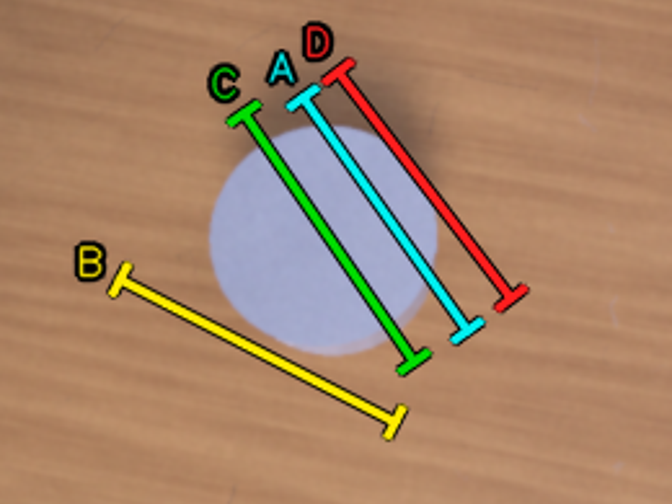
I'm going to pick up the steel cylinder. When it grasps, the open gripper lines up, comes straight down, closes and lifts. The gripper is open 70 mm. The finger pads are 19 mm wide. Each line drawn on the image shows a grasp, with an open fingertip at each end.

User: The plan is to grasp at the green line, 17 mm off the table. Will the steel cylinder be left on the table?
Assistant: No
